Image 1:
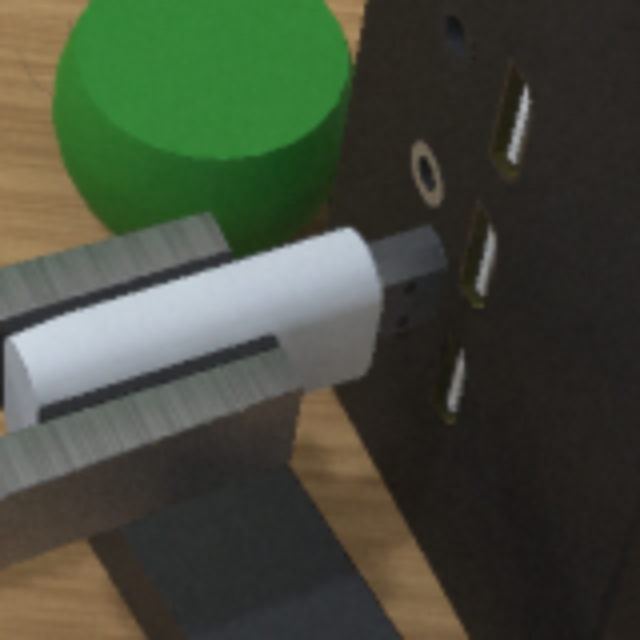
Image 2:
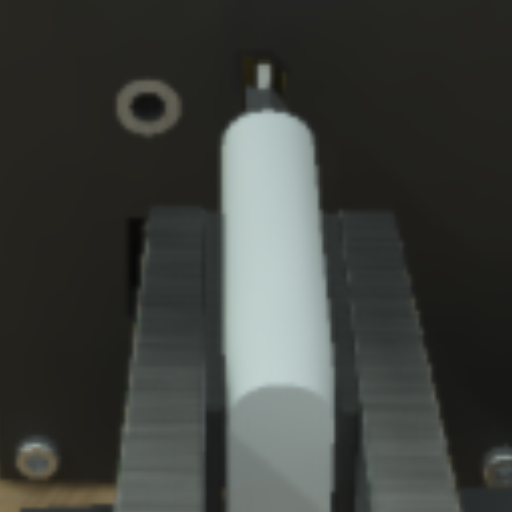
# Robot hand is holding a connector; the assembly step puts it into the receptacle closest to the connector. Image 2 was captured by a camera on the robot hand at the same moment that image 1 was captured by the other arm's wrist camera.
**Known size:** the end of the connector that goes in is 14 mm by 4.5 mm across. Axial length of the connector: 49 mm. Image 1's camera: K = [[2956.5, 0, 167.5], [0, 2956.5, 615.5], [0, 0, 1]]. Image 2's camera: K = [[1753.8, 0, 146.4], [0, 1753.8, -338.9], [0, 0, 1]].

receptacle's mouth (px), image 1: x=479, y=263
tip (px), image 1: x=432, y=278
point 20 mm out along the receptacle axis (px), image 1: x=316, y=315
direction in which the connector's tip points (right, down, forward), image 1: [0.92, -0.31, 0.25]
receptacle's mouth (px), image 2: x=263, y=109
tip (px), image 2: x=264, y=139
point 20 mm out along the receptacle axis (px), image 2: x=268, y=217
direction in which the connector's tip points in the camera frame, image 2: [0.03, -0.34, 0.94]
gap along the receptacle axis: 5.9 mm
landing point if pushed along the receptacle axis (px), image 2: x=263, y=109
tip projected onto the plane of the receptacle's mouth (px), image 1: x=479, y=263
